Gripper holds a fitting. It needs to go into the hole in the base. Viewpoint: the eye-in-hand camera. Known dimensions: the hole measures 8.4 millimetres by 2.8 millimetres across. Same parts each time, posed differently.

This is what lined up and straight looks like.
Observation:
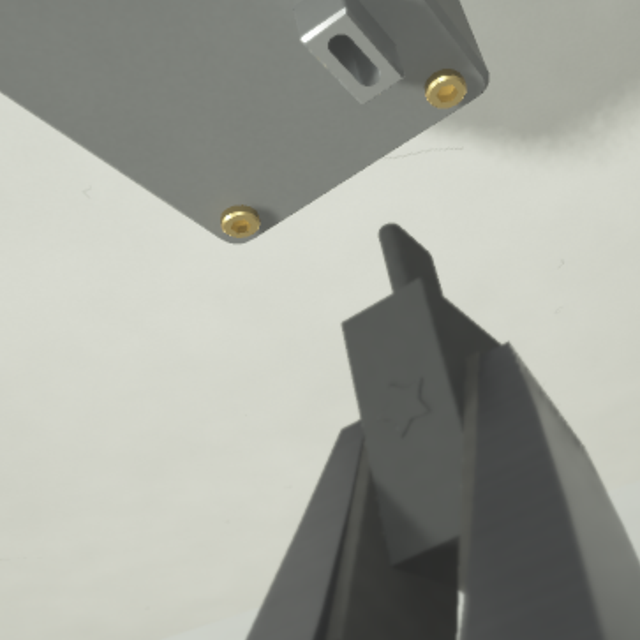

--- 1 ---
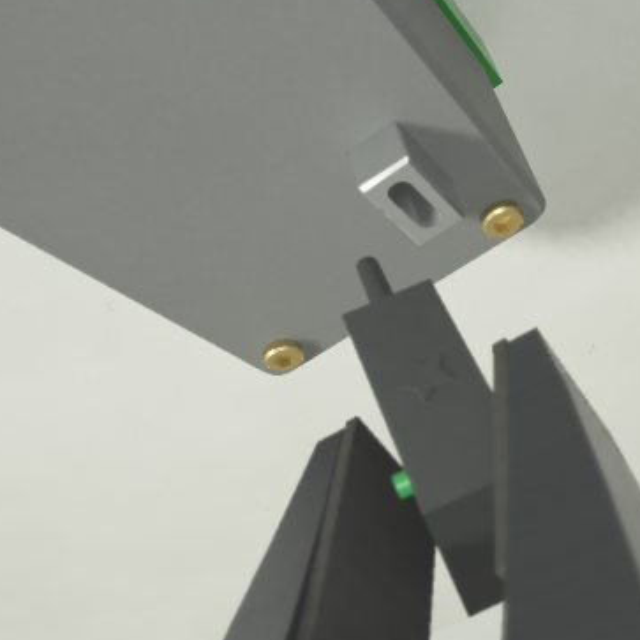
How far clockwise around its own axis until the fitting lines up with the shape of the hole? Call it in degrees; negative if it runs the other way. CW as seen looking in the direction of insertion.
-22
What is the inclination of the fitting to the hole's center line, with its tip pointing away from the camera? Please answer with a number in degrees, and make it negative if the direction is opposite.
9
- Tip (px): (374, 284)
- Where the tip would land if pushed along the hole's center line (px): (355, 217)

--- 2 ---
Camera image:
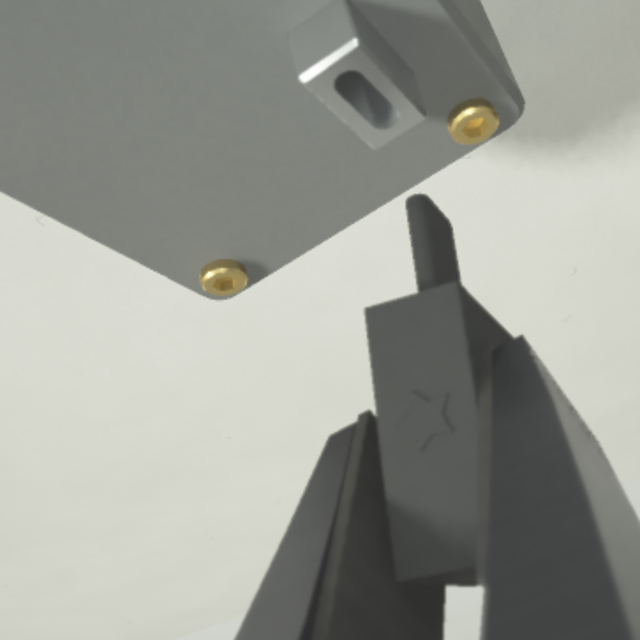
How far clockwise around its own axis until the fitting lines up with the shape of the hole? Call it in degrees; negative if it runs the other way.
-7
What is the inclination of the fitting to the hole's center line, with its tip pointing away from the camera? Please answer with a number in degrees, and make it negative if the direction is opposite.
-9
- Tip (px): (429, 212)
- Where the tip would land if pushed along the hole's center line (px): (405, 142)
